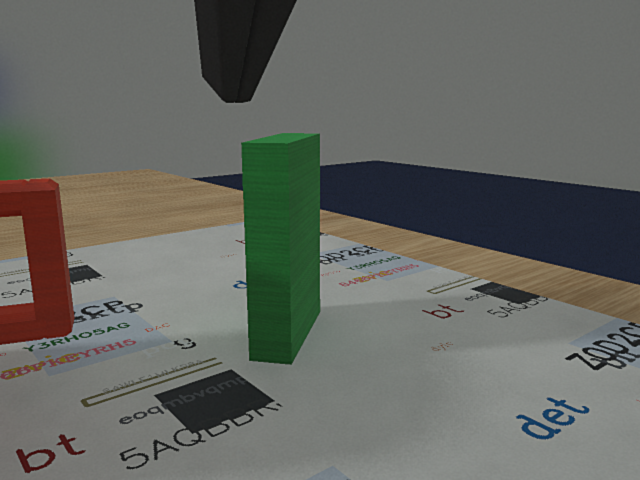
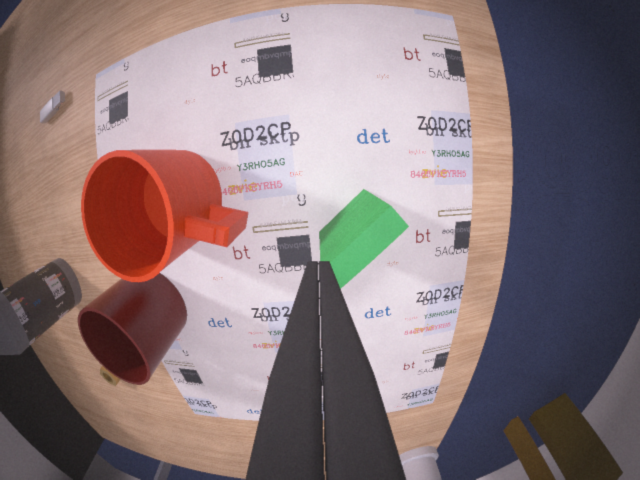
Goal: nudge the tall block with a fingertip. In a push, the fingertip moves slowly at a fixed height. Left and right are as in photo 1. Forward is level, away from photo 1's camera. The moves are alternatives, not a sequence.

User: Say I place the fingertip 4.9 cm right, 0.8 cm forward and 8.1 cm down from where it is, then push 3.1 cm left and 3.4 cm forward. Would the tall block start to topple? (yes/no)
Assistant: no

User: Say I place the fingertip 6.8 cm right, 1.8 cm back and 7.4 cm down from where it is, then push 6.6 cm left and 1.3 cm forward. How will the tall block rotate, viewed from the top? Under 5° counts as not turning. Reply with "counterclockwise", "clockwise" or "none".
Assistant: clockwise

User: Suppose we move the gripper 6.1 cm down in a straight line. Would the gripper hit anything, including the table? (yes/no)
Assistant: yes

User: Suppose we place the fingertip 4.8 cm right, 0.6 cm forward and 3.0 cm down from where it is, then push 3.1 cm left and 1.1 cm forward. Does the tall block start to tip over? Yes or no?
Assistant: Yes

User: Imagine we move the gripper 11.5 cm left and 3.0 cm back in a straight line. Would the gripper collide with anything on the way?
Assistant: No

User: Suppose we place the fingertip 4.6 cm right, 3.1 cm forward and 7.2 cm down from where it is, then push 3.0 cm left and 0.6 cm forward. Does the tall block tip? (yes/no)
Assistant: no
